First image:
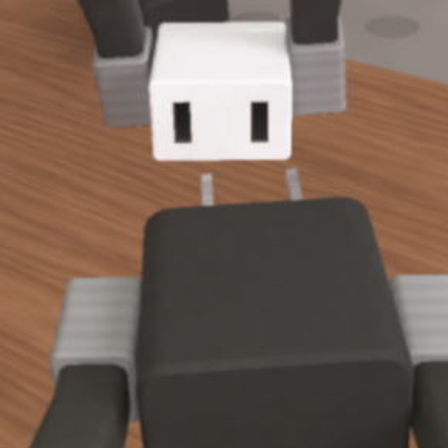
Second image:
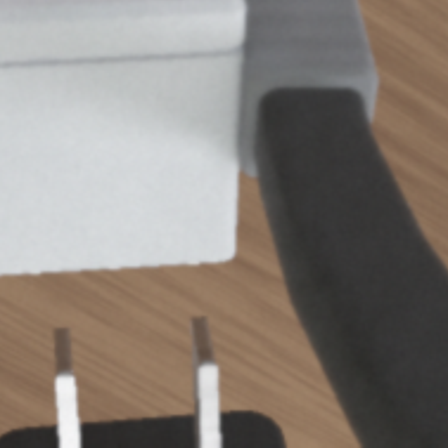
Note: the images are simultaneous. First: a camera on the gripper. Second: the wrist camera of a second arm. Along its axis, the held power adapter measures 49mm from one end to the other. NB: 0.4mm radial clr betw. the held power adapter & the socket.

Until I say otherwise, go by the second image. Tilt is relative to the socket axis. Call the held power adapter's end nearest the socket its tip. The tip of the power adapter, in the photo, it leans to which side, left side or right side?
left
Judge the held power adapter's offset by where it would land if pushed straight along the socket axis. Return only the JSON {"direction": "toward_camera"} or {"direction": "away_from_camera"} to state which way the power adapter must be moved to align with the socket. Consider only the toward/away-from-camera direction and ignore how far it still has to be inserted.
{"direction": "toward_camera"}
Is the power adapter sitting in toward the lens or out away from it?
out
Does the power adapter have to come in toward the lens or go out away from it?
in
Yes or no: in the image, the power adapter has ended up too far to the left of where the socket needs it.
No
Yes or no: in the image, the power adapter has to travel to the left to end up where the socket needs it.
Yes
